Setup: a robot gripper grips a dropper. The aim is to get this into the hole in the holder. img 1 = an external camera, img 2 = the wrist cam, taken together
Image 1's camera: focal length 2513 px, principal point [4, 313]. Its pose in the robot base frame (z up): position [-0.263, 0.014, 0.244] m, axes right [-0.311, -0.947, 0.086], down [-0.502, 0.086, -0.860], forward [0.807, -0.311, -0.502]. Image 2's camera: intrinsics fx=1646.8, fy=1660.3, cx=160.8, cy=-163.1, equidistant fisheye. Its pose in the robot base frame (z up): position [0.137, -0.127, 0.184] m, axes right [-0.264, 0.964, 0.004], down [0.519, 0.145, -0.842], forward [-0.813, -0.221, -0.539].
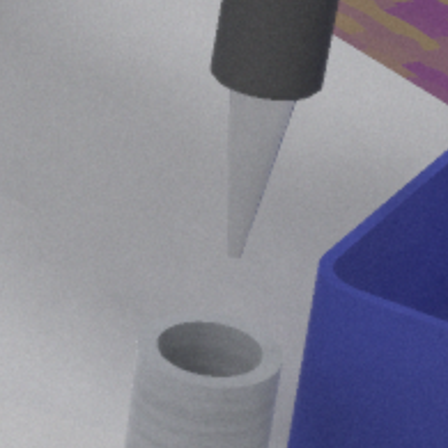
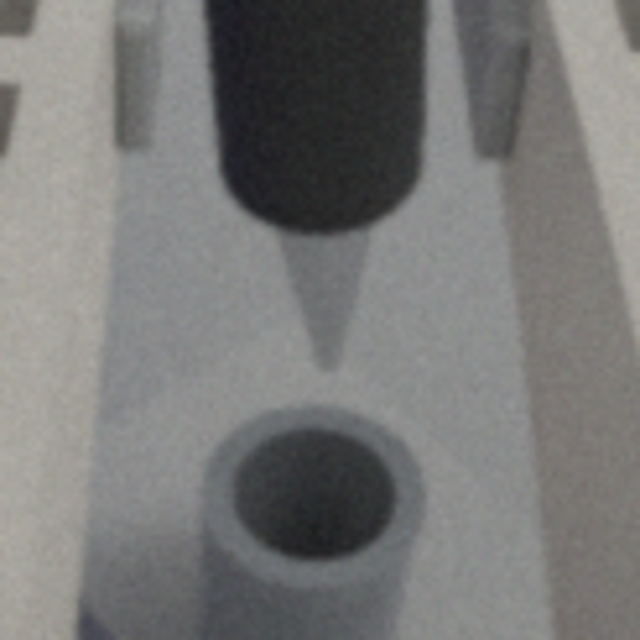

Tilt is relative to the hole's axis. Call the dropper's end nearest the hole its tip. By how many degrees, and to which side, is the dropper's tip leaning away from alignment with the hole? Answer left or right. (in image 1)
2 degrees, left

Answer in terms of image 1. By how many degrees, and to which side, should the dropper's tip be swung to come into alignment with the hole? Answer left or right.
2 degrees, right

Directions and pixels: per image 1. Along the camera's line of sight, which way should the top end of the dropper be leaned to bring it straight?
Toward the camera

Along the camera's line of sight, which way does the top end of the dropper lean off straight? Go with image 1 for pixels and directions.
Away from the camera
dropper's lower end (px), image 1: [233, 255]
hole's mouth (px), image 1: [210, 348]
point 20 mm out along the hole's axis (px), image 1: [226, 236]
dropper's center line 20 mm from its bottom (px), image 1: [256, 133]
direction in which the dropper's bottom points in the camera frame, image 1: [-0.13, 0.91, 0.41]
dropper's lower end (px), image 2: [328, 363]
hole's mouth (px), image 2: [314, 493]
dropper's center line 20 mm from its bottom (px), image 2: [323, 226]
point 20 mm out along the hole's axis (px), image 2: [329, 369]
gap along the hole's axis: 18 mm
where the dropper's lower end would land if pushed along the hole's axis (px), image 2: [314, 474]
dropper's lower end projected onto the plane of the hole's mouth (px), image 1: [218, 356]
